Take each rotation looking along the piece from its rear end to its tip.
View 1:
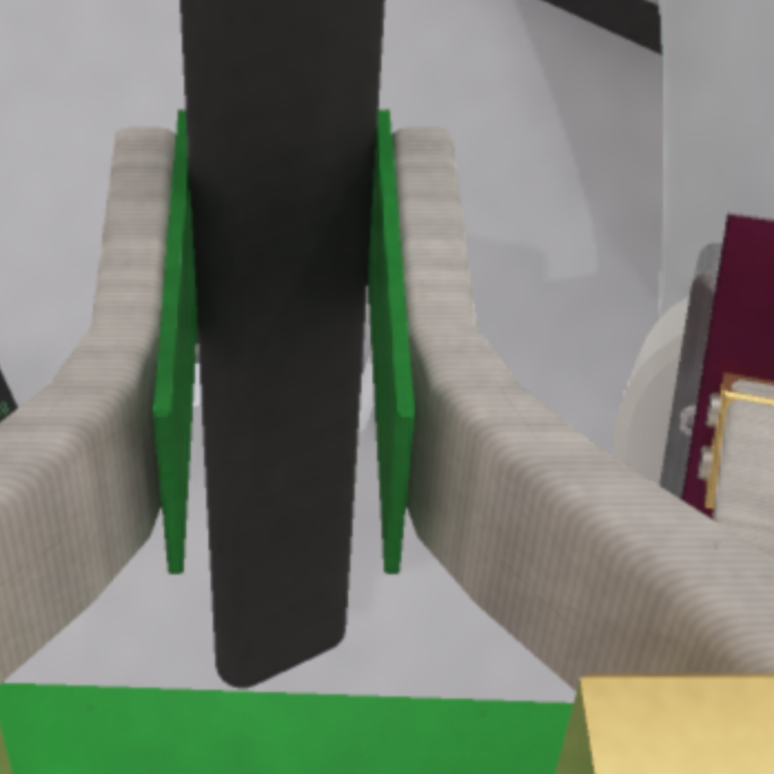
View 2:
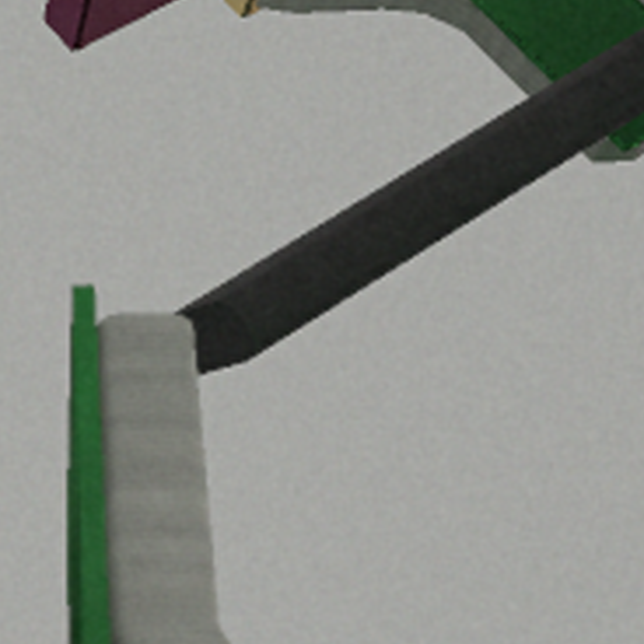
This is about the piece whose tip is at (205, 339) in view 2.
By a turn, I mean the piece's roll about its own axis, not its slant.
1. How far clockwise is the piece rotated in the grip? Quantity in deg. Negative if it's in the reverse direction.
-28

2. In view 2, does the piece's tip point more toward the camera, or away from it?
Toward
